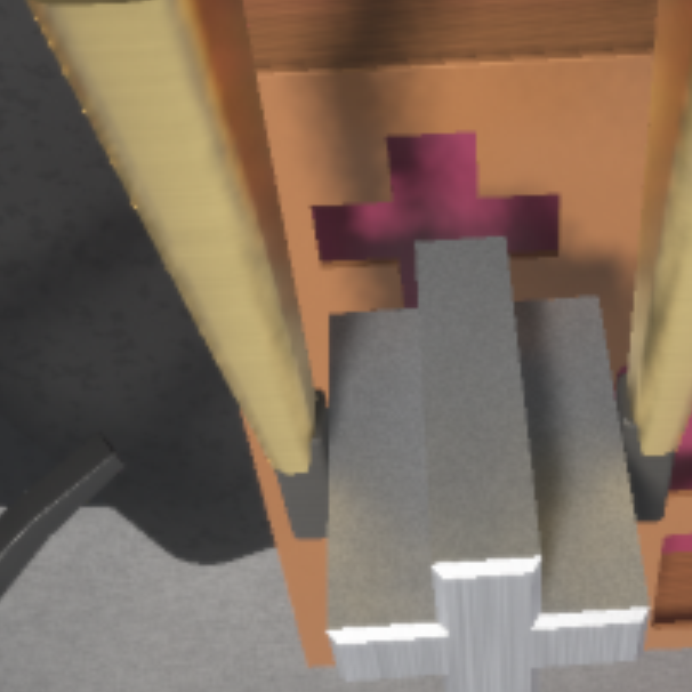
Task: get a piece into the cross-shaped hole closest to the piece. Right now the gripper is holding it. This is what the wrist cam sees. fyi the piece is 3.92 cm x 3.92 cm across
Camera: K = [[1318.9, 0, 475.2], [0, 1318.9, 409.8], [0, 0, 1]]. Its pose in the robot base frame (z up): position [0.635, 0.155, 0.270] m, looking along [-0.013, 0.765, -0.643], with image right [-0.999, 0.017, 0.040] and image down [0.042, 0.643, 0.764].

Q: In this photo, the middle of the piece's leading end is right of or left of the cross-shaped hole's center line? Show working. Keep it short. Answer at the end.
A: Leading end at (464, 327), cross-shaped hole at (437, 232)
Gap along the axis ≈ 27.6 mm
Pushed straight in, it lands at (459, 204)
Its miss has a component of 22.3 px right
Scale that way ≈ 6.07 px/mm
Offset = 22.3 / 6.07 = 3.7 mm
Answer: Right
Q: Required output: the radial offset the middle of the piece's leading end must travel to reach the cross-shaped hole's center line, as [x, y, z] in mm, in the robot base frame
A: [3.7, 5.7, 0.0]
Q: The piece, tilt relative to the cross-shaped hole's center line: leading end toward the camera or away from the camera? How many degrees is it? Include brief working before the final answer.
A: Leading end at (464, 327)
50 mm back along its center line: (488, 622)
If it were straight, that would be at (478, 616)
The difference has a component of 6.9 px away from the camera
At about 4.15 px/mm, that's 6.9 / 4.15 = 1.7 mm
Its back end leans asin(1.7 / 50) = 2° that way, so its leading end points toward the camera
Answer: Toward, 2 degrees
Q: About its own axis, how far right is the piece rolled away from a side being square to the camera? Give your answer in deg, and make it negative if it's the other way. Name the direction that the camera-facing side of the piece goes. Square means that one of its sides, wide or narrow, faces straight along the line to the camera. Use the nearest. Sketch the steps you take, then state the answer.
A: Across its leading end, its midline runs from (342, 335) to (587, 319)
Square to the camera, that would run from (342, 337) to (587, 317)
So it's rolled about 1° right
Answer: 1
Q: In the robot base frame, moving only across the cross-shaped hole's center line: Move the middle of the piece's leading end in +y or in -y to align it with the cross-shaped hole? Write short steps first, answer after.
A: Move right ≈ -3.7 mm, along [-1.00, 0.00, 0.00]
Move away from the camera ≈ 5.7 mm, along [0.00, 1.00, 0.00]
y: -3.7 × 0.0 + 5.7 × 1.0 = 5.7 mm
Answer: +y
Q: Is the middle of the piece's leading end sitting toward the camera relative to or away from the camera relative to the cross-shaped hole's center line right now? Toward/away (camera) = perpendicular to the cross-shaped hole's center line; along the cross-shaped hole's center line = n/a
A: Toward
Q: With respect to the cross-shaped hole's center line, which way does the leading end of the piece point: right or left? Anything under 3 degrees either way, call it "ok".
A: ok
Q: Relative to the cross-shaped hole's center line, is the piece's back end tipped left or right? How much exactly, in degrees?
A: Right, 1 degree
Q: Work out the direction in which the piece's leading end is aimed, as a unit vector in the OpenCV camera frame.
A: [-0.06, -0.78, 0.62]
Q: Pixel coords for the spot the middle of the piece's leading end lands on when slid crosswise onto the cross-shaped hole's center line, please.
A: (441, 354)
